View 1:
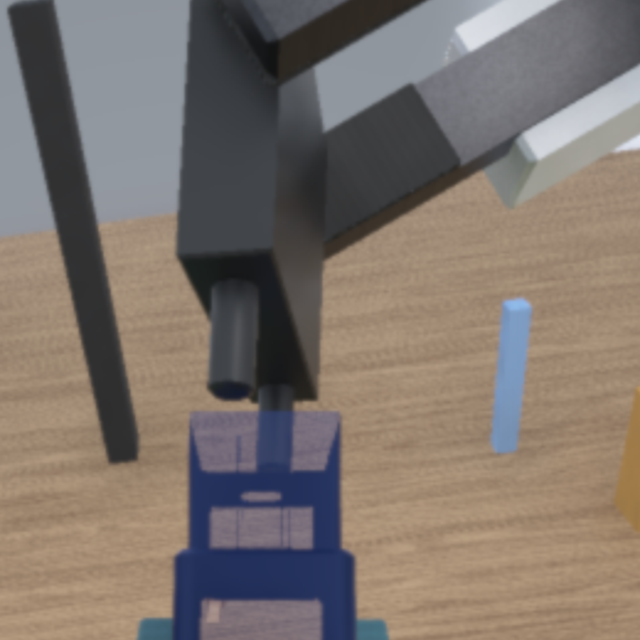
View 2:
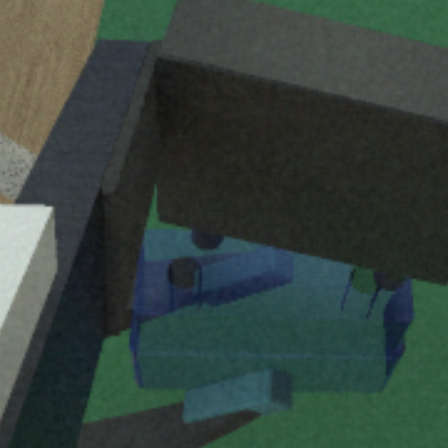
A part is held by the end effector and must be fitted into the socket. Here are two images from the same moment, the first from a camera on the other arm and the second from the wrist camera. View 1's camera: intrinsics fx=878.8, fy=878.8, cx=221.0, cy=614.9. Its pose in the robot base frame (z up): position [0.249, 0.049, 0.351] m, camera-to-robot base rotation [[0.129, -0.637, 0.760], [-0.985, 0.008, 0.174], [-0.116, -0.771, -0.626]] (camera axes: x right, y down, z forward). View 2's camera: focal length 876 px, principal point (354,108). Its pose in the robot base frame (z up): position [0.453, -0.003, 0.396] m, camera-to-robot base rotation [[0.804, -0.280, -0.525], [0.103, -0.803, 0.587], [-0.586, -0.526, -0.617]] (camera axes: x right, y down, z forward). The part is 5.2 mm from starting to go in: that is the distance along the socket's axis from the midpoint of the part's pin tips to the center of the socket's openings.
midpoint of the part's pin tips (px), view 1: (254,438)
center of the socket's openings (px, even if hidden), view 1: (262,469)
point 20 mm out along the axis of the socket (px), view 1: (263,325)
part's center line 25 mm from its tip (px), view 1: (262,268)
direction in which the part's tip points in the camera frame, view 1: [-0.05, 0.99, -0.12]
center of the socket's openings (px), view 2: (277,274)
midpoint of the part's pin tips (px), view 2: (298,257)
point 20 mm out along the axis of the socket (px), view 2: (287,222)
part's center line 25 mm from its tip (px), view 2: (320,191)
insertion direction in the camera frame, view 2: [-0.15, 0.57, 0.81]
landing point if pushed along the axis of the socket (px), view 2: (295,269)
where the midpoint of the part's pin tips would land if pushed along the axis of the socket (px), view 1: (254,475)

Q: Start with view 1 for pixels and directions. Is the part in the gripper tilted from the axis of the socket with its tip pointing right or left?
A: left

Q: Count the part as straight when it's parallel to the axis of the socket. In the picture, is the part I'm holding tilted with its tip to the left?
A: Yes

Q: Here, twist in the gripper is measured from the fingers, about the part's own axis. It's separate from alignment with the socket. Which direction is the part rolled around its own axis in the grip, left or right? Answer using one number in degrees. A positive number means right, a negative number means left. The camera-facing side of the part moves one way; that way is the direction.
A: -11

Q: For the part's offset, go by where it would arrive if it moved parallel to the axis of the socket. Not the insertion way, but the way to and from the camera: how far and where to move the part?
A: 3.3 mm closer to the camera

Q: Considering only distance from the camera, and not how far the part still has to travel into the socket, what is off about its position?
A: It is too far from the camera

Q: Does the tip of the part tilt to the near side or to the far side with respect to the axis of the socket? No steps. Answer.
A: near side

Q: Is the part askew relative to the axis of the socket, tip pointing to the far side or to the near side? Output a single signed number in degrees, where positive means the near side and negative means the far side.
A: 2

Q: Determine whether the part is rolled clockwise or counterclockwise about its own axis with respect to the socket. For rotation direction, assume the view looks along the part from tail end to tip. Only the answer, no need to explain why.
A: clockwise

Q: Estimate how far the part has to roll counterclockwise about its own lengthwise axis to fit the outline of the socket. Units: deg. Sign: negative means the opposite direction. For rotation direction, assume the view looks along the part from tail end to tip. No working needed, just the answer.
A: 10
